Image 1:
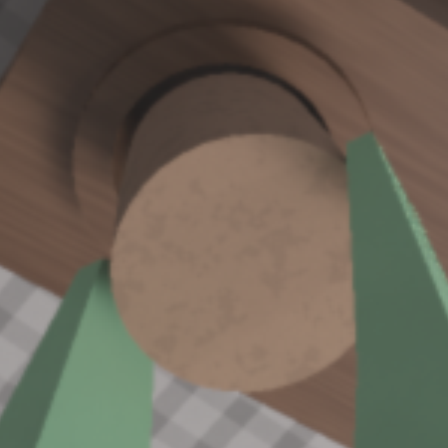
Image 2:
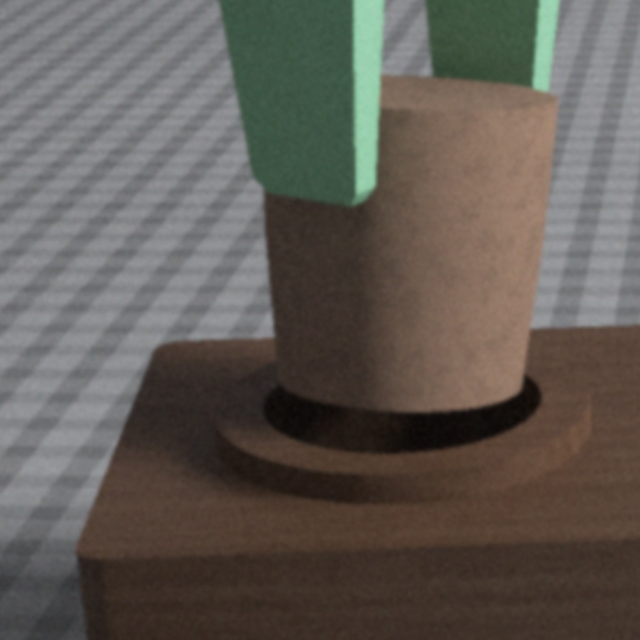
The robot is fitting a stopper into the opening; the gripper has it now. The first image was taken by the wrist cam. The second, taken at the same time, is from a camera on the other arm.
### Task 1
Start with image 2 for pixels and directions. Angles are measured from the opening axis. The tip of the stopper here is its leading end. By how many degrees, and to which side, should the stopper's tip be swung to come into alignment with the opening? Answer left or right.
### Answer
5 degrees, right
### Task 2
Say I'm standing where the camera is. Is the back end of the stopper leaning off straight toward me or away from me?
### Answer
Away
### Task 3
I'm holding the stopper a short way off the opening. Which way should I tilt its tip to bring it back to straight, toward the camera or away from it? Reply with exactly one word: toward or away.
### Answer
away
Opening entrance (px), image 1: (224, 168)
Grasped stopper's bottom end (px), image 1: (226, 168)
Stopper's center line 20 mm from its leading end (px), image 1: (239, 219)
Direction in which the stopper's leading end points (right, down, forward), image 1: [-0.16, -0.26, 0.95]
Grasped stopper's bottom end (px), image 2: (400, 380)
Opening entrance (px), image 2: (402, 400)
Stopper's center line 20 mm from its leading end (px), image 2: (405, 220)
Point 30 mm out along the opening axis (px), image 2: (390, 164)
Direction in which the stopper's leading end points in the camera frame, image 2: [-0.05, 0.97, 0.25]
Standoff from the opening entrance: 2.2 mm
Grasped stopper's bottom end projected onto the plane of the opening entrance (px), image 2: (401, 396)
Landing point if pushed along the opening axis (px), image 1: (227, 162)
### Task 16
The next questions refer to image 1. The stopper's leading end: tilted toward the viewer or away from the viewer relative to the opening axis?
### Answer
Away
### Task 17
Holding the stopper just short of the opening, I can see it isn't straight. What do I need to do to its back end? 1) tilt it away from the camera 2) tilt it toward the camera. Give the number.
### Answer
1
